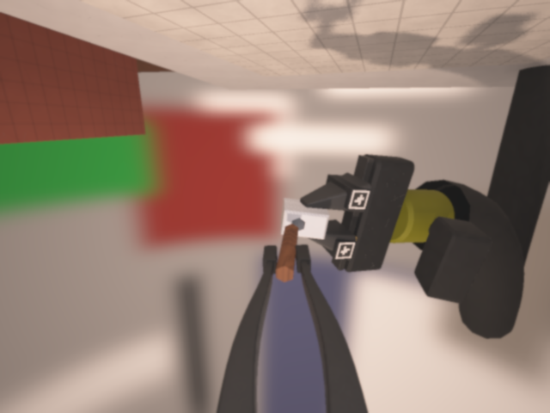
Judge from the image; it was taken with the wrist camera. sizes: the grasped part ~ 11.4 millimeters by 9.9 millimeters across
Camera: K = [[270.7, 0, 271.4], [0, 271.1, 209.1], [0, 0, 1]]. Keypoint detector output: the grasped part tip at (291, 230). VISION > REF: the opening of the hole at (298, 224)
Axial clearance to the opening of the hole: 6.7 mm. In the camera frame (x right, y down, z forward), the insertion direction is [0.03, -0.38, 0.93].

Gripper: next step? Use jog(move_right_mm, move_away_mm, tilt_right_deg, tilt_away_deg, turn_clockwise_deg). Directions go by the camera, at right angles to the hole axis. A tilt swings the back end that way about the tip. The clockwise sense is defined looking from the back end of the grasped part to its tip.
jog(5.3, -0.7, 7, -2, 6)

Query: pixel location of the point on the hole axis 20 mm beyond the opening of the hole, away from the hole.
(299, 237)

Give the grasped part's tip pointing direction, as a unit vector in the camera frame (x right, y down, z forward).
[0.14, -0.41, 0.90]

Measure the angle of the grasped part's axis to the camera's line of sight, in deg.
29°

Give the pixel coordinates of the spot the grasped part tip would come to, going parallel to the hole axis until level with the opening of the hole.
(291, 226)
